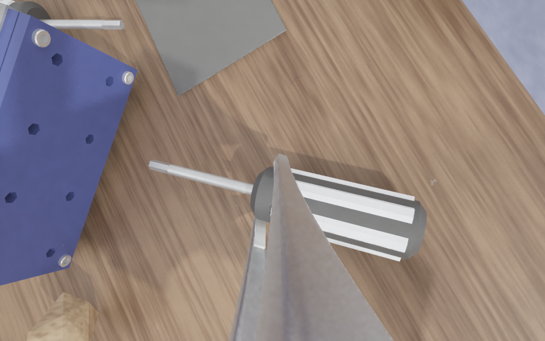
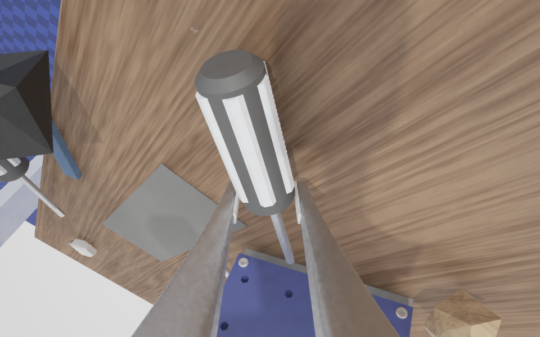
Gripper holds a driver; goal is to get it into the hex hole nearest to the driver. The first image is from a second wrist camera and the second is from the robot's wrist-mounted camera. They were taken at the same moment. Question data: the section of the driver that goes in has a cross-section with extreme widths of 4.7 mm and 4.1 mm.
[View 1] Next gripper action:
Swing the driver's back end 8° down in the image, pivoting on its tip. Roll it 21° clockwise, as seen from its back end. Move the driver 6 mm towards the camera. Then push it straight in.

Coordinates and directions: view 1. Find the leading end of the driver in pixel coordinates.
(151, 164)

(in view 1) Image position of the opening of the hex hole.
(89, 139)

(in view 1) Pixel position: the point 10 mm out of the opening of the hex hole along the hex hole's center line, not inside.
(106, 146)

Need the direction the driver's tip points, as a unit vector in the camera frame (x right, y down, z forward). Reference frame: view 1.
[-0.94, -0.22, 0.25]

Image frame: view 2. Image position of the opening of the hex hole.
(288, 294)

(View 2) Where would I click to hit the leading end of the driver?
(290, 260)

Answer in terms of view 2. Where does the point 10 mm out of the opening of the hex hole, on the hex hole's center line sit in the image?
(287, 286)

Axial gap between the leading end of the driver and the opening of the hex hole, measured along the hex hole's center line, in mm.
30 mm

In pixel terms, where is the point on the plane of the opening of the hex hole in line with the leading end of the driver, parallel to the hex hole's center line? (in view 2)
(293, 284)

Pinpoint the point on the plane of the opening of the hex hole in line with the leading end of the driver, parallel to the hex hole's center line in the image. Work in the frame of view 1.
(98, 142)
